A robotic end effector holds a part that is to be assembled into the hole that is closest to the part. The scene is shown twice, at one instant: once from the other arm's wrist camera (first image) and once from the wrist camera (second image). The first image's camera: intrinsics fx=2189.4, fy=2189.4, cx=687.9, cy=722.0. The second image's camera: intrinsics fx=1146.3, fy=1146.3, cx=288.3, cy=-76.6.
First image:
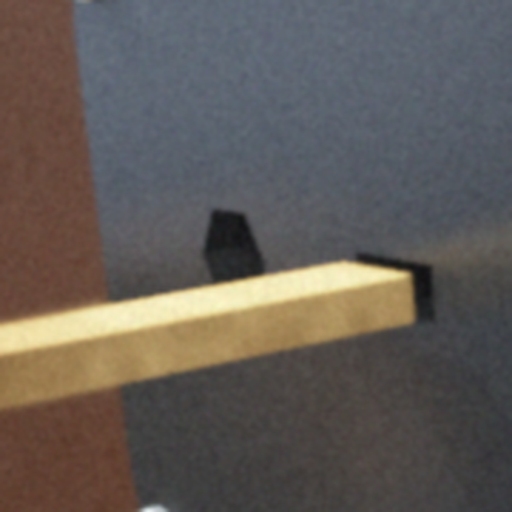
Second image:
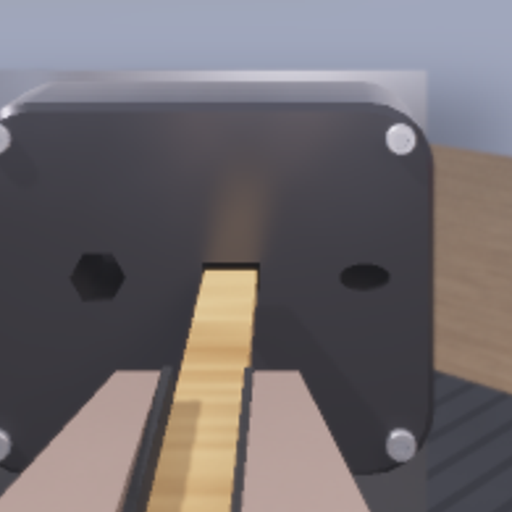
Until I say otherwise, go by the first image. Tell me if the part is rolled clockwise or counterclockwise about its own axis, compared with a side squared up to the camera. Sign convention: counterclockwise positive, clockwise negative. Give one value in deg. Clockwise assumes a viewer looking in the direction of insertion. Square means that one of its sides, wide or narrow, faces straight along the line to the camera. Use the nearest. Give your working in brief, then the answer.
Across its leading end, its midline runs from (376, 269) to (380, 315)
Square to the camera, that would run from (373, 269) to (383, 315)
So it's rolled about 13° clockwise
So: -13
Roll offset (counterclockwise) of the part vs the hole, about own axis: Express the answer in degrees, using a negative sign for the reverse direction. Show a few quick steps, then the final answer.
Across its leading end, its midline runs from (376, 269) to (380, 315)
Matched to the hole, that would run from (376, 269) to (380, 315)
So it's rolled about 0°
So: 0
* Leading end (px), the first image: (378, 292)
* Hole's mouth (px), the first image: (395, 288)
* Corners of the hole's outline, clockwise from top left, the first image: (354, 251), (431, 264), (436, 326), (360, 312)
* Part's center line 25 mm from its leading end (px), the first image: (74, 352)
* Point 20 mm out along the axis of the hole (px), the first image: (159, 335)
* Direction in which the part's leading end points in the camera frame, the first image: [0.70, -0.28, 0.65]
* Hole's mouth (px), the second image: (231, 277)
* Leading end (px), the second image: (230, 280)
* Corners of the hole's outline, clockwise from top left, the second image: (202, 263), (260, 263), (260, 292), (202, 292)
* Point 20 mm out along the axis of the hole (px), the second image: (223, 322)
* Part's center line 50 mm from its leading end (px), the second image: (207, 423)
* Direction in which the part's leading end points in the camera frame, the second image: [0.00, 0.00, 1.00]
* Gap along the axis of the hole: 1.5 mm
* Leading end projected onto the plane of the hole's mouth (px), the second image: (231, 277)
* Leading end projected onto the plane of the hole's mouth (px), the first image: (395, 289)
